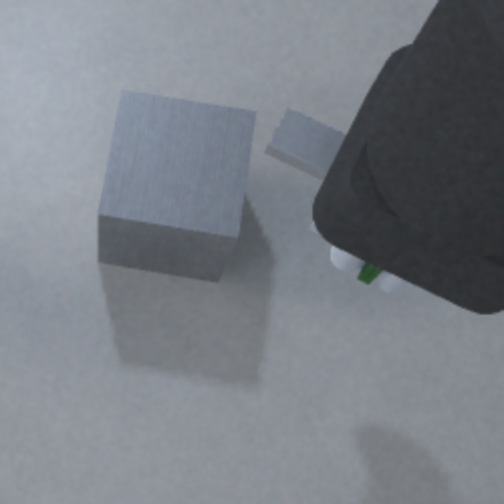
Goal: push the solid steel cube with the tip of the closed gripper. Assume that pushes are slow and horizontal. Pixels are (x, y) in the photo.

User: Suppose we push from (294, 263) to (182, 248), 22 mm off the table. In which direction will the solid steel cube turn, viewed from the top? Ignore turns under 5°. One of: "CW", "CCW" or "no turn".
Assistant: CW
